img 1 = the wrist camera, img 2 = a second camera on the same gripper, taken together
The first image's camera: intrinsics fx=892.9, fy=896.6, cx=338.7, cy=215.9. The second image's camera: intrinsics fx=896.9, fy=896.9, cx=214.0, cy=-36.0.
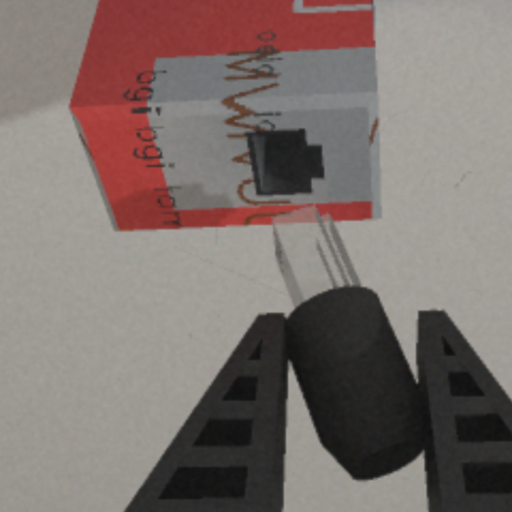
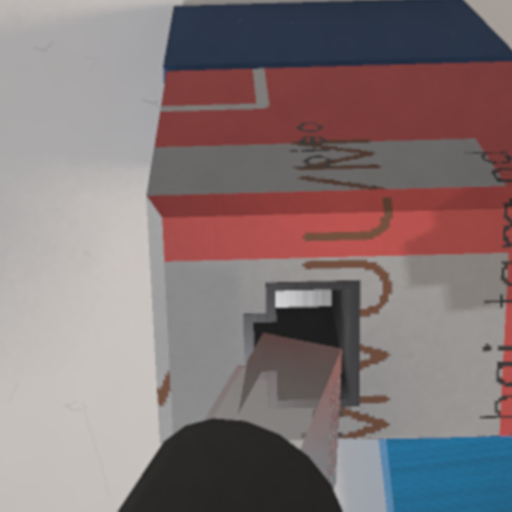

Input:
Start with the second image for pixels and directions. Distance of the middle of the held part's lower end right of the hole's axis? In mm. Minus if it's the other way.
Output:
-1.9
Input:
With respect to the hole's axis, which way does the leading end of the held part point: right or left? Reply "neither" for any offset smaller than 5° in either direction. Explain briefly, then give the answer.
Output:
Leading end at (300, 405)
10 mm back along its center line: (266, 481)
If it were straight, that would be at (312, 504)
The difference has a component of 42.8 px left
At about 13.77 px/mm, that's 42.8 / 13.77 = 3.1 mm
Its back end leans asin(3.1 / 10) = 18° that way, so its leading end points right
Answer: right
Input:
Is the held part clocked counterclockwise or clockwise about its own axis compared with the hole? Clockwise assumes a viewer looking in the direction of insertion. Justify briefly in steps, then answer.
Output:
Across its leading end, its midline runs from (250, 394) to (352, 417)
Matched to the hole, that would run from (249, 395) to (352, 415)
So it's rolled about 2° clockwise
Answer: clockwise
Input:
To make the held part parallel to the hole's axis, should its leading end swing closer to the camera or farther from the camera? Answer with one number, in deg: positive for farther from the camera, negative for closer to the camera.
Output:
-11
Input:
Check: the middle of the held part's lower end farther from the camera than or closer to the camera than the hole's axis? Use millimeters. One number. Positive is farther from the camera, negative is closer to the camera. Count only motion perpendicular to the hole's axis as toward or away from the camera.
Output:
-3.2
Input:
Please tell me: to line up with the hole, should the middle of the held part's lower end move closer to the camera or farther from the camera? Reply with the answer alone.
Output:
farther
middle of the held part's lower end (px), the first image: (294, 232)
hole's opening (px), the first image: (280, 163)
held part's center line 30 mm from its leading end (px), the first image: (368, 412)
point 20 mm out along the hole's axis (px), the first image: (275, 265)
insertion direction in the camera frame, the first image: [-0.01, -0.75, 0.67]
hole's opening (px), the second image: (313, 345)
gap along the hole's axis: 11.6 mm
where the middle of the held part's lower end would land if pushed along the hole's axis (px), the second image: (289, 319)
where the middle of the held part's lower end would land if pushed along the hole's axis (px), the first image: (296, 176)
